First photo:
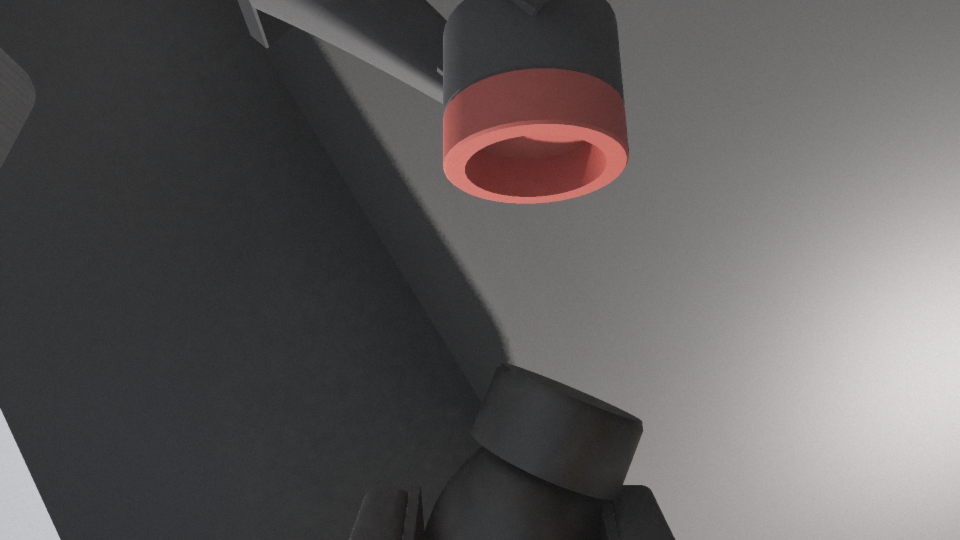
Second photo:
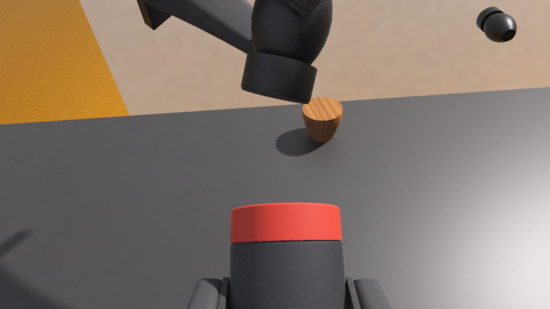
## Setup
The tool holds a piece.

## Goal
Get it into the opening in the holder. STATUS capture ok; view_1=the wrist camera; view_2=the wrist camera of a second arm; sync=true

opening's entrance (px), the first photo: (535,169)
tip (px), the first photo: (570,391)
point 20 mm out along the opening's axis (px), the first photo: (540,295)
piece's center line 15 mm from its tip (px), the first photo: (530,495)
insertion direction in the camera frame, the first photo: [-0.02, -0.96, 0.28]
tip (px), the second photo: (274,96)
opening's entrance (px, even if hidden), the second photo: (284,209)
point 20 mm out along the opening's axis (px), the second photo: (282,137)
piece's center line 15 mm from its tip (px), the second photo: (285,46)
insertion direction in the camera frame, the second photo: [0.02, 0.96, -0.27]
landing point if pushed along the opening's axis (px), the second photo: (277,211)
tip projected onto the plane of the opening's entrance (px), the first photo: (557,164)
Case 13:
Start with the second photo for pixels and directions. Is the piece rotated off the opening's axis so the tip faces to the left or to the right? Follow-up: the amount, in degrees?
14° left
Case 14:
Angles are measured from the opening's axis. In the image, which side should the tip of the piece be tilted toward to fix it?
Right
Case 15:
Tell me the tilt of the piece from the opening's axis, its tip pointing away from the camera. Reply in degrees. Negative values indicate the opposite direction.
+22
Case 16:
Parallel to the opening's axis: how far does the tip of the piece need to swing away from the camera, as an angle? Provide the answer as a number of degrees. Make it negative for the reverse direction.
-22
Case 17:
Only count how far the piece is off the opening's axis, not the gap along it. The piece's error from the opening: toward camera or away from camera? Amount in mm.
Away from camera, 3.1 mm.
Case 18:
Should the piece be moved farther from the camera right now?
No
